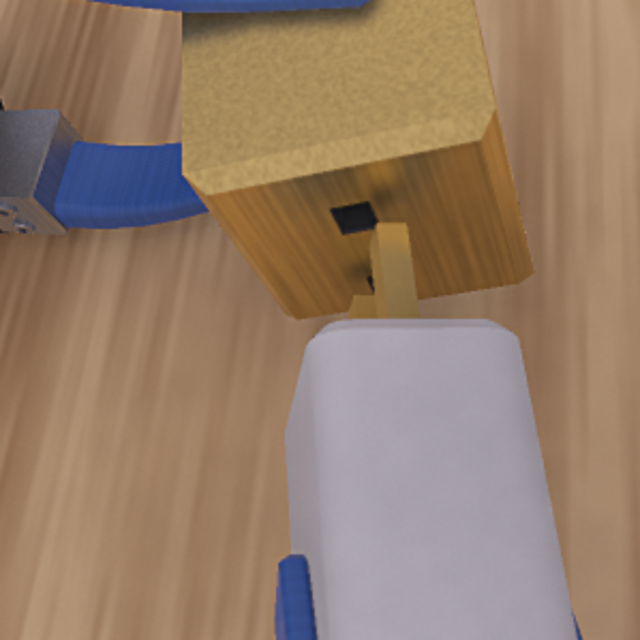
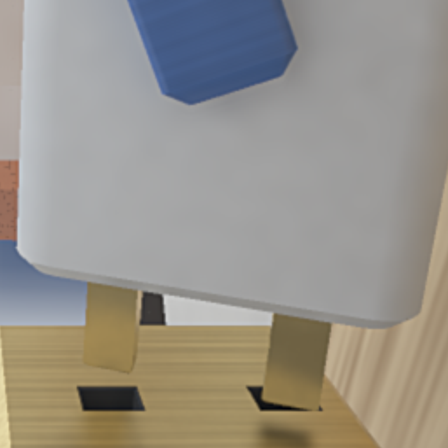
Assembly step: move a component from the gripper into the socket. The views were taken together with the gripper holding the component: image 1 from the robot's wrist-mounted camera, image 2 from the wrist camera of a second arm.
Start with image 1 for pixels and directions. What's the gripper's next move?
Turn the component 21.1 degrees counterclockwise, as seen from its tail end. Then push it straight in.

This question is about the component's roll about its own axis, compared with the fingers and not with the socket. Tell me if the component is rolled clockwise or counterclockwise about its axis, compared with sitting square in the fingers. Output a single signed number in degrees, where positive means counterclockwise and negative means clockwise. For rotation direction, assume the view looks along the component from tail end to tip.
0.0

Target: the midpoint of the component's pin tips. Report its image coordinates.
(374, 268)

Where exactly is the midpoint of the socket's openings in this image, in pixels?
(373, 253)

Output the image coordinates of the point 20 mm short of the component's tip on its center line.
(391, 406)

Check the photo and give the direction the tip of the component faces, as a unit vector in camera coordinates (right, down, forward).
[-0.01, -0.83, 0.56]

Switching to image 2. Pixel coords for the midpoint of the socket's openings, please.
(196, 398)

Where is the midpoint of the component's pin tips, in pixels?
(196, 380)

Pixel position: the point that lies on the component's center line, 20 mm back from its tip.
(211, 233)

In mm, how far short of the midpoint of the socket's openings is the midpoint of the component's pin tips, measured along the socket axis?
2.5 mm

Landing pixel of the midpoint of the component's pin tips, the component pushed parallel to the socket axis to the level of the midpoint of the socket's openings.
(194, 398)

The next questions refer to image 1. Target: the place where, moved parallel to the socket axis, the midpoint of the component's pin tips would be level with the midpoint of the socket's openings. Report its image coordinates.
(372, 252)
